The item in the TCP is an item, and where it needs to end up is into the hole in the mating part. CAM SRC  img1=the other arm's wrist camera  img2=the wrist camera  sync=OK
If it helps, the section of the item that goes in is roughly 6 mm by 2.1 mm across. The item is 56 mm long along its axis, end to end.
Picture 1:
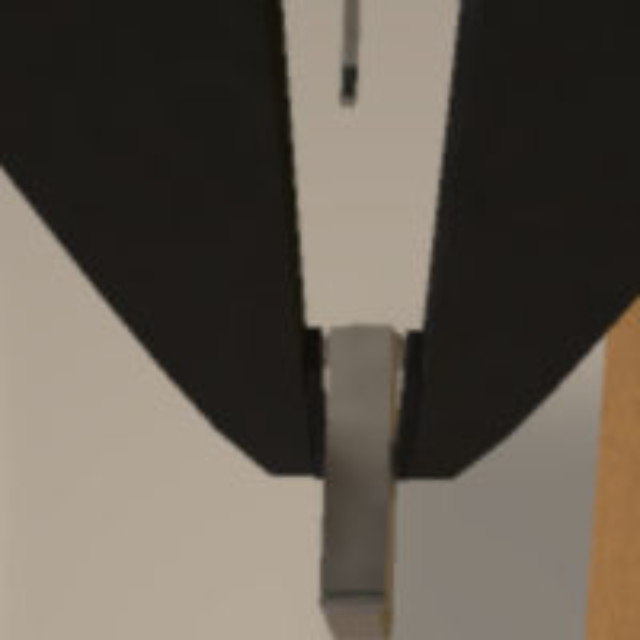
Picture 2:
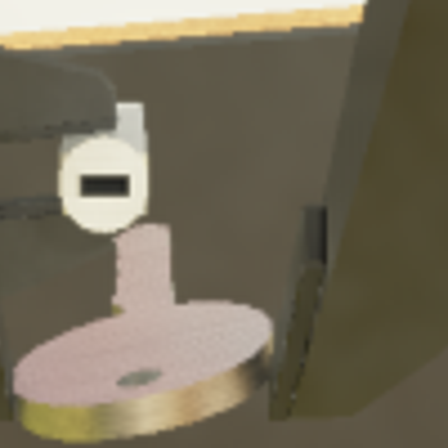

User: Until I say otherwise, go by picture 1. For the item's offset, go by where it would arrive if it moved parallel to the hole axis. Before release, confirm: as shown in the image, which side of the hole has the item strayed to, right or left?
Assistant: Left
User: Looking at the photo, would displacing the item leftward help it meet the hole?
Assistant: No
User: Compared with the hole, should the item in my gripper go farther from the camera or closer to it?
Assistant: It should go closer to the camera.
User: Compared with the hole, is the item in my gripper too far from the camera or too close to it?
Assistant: It's too far from the camera.
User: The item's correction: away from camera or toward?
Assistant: Toward the camera.
